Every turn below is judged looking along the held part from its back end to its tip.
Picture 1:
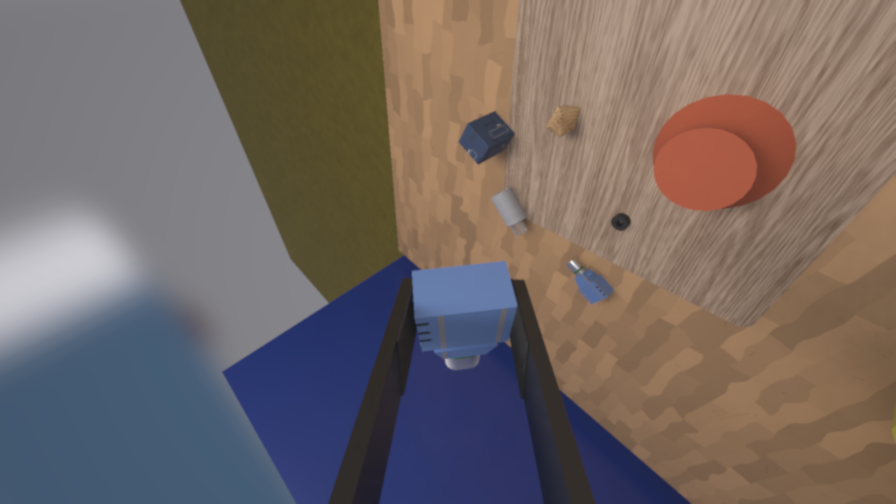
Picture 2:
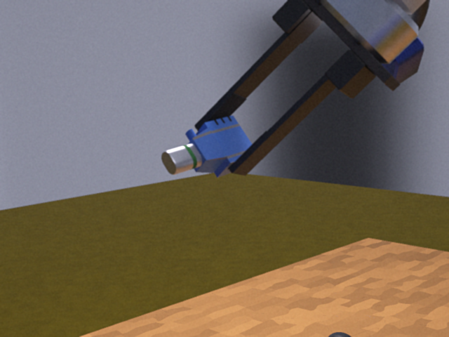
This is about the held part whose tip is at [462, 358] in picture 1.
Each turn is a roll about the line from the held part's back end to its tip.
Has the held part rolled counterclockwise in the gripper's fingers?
yes
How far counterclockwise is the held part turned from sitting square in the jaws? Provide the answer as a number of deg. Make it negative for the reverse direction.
8
